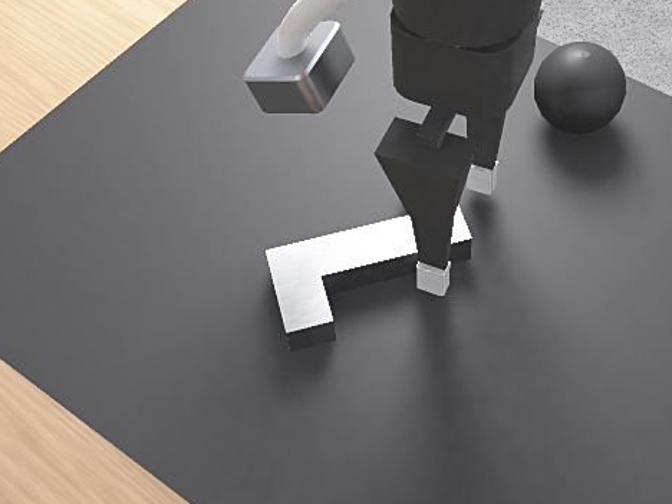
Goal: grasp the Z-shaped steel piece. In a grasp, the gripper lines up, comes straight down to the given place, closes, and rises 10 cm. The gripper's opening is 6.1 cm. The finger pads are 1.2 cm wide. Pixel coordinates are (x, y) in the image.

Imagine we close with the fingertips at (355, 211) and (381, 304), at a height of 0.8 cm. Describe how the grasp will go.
It's held firmly, and lifts cleanly.
